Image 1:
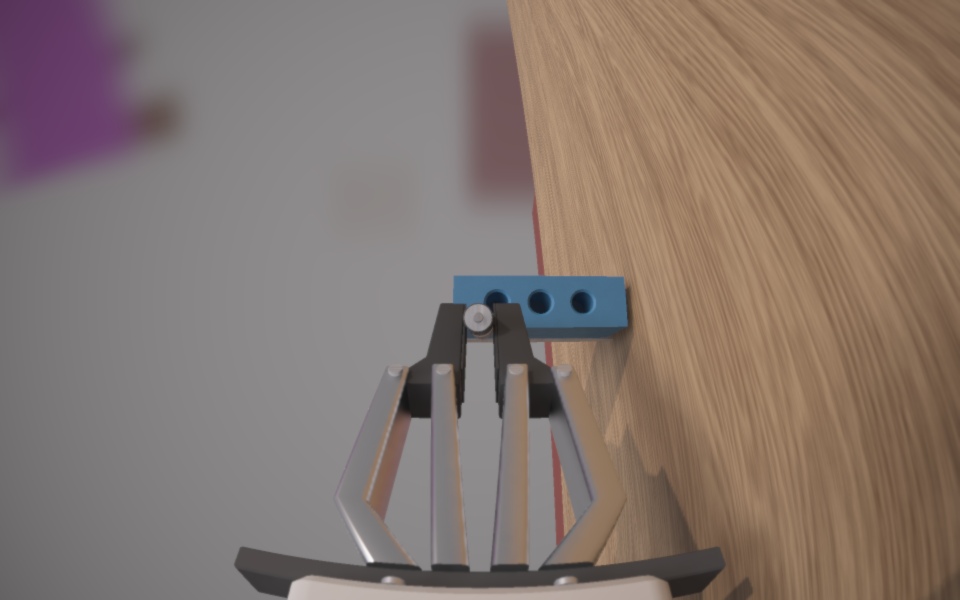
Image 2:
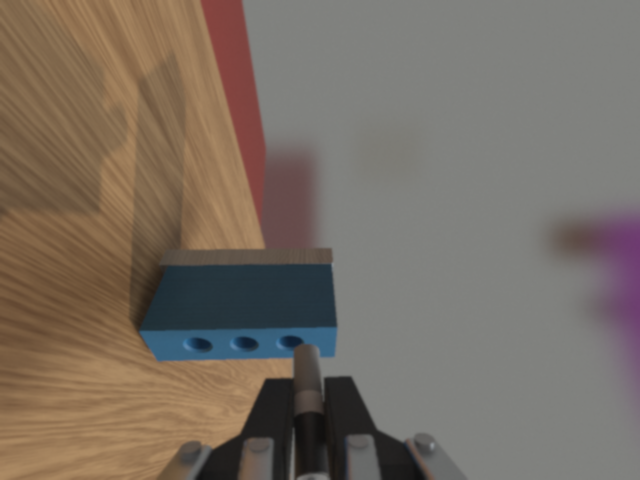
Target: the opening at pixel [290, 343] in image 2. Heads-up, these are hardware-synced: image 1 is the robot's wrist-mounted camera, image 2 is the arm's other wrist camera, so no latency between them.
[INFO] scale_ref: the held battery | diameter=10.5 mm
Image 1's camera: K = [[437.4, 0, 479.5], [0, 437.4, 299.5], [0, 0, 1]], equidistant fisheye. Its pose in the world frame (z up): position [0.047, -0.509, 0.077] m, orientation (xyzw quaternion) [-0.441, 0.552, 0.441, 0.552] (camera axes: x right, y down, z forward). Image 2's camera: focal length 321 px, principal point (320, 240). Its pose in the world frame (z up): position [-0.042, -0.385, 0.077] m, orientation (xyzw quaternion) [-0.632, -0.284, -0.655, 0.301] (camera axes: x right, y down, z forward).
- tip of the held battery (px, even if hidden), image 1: (481, 327)
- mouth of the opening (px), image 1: (497, 302)
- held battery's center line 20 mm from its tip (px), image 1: (480, 323)
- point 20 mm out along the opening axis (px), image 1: (499, 292)
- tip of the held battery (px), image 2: (306, 350)
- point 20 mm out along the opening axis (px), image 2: (288, 386)
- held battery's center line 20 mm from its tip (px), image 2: (308, 399)
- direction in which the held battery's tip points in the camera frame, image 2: [-0.07, -0.59, 0.80]
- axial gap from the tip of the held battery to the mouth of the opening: 12 mm
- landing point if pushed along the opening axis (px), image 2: (306, 325)
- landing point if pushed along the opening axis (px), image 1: (481, 331)

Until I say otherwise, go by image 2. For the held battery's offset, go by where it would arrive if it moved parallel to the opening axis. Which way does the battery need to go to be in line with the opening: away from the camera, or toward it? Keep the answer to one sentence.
It needs to go away from the camera.

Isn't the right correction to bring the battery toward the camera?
No

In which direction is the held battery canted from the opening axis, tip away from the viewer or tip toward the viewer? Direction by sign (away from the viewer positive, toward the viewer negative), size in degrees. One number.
5

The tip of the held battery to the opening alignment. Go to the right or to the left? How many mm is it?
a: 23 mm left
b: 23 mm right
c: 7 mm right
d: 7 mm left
d

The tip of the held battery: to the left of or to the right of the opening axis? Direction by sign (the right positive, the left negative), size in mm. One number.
7
